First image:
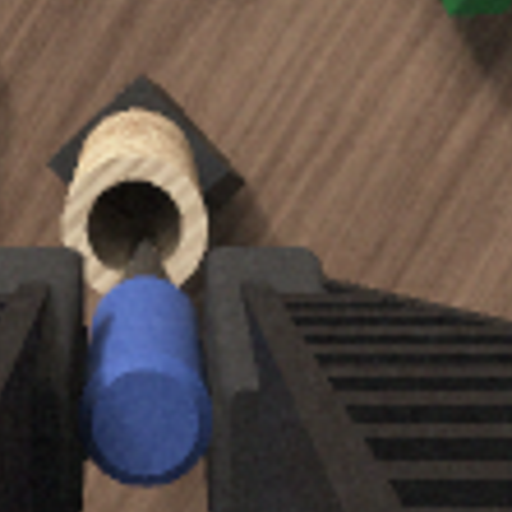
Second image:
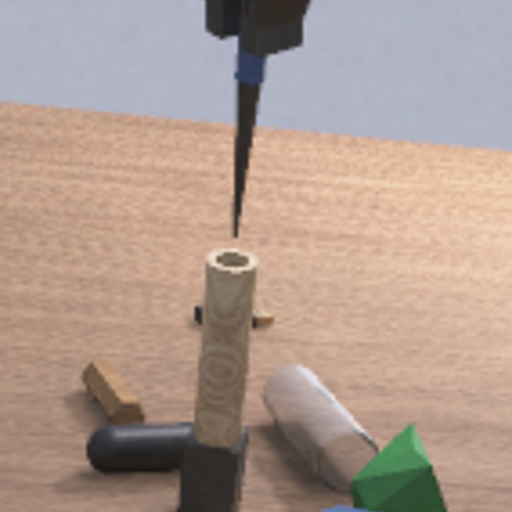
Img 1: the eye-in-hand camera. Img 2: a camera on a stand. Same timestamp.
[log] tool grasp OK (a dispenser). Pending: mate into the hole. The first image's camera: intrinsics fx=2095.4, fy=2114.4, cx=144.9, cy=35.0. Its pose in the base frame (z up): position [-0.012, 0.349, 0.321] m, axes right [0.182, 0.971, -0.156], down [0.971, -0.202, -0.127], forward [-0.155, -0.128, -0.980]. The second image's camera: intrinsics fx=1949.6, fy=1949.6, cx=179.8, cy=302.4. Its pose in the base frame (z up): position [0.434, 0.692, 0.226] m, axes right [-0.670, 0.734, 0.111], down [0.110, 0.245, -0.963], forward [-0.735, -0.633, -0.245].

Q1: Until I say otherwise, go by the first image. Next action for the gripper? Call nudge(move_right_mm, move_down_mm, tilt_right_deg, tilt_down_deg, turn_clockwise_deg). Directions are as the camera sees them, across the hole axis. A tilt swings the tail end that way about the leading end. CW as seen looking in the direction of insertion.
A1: nudge(-1.2, -0.9, 0, 1, 0)
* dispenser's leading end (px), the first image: (145, 247)
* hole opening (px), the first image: (134, 228)
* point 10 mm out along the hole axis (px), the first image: (134, 240)
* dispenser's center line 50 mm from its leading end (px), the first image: (145, 326)
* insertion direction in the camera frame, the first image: [0.00, -0.04, 1.00]
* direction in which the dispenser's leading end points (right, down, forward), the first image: [0.00, -0.03, 1.00]
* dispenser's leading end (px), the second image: (234, 237)
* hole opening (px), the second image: (232, 260)
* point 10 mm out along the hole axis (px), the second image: (234, 231)
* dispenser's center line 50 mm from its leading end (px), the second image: (248, 86)
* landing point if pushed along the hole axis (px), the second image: (232, 262)
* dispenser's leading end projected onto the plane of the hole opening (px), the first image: (145, 236)
